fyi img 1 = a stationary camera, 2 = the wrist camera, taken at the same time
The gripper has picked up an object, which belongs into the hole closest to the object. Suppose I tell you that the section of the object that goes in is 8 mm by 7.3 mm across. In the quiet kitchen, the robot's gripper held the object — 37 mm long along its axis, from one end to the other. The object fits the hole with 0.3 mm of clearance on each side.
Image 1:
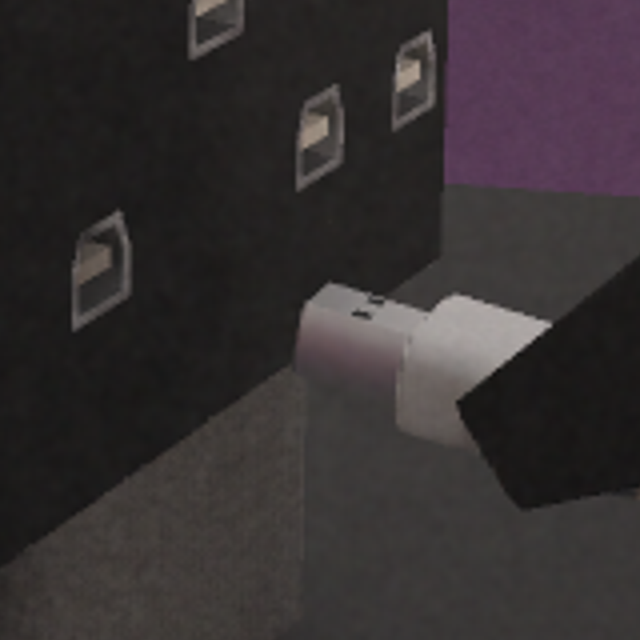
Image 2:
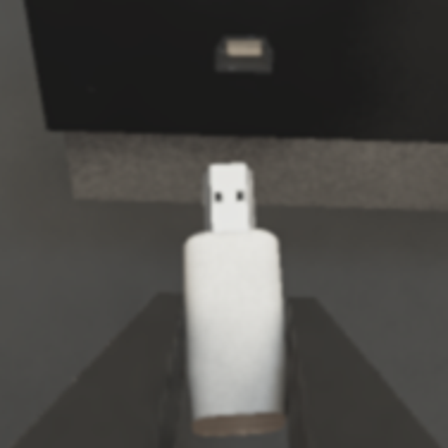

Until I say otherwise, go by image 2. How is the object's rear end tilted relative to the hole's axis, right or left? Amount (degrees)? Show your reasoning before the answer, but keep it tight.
Tip at (227, 173)
30 mm back along its center line: (236, 370)
If it were straight, that would be at (219, 360)
The difference has a component of 17.5 px right
At about 6.96 px/mm, that's 17.5 / 6.96 = 2.5 mm
Its rear end leans asin(2.5 / 30) = 5° that way, so its tip points left
=> 5 deg right
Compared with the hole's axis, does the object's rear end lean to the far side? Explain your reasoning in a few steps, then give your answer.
If it were straight, the object would be seen about 57° from end-on
It's seen about 63° from end-on
Its rear end leans 63 - 57 = 6° to the far side, so its tip points to the near side
=> yes
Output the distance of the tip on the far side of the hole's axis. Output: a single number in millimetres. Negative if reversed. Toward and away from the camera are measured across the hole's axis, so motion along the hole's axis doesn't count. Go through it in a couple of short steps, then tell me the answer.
Image 2: tip at (227, 173), hole at (244, 54)
Image 1: tip at (311, 325), hole at (100, 268)
Let g be the gap along the axis, d the offset away from image 2's camera, and s the offset to the right in image 2
s ≈ -2.1 mm
In image 2 it looks 19.6 mm out along the axis: 0.76 g + 0.65 d = 19.6
In image 1 it looks 0.7 mm across the axis (down is positive): 0.9 d - 0.43 s = 0.7
Solving: g = 26.0 mm, d = -0.2 mm
=> -0.2
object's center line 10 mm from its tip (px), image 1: (405, 354)
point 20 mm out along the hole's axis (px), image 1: (270, 308)
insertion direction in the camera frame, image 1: [-0.87, -0.18, 0.45]
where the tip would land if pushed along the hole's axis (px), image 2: (232, 52)
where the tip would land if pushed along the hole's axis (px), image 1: (88, 272)
